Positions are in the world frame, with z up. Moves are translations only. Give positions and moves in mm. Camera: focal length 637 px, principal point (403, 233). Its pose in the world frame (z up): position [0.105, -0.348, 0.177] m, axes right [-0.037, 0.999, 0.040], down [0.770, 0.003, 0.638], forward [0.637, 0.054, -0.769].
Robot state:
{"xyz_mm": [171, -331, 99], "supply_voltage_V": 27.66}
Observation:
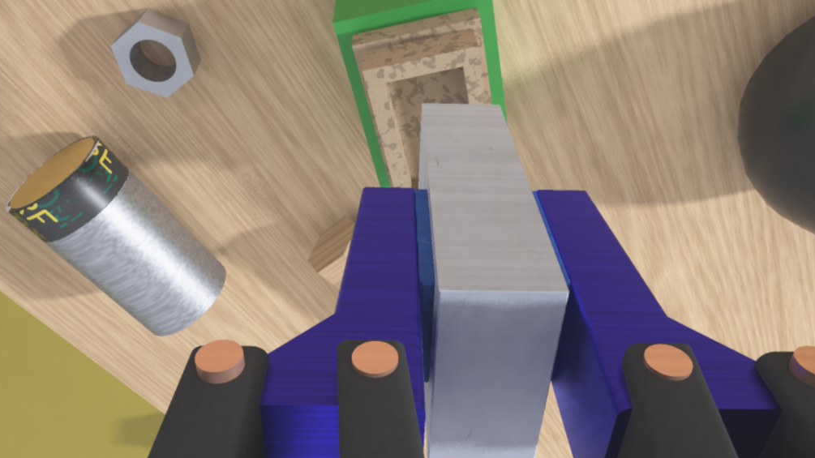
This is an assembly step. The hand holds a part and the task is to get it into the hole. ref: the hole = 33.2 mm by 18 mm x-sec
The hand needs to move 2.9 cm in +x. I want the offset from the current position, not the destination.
[29, 0, 0]
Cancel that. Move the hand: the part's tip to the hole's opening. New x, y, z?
[177, -333, 75]
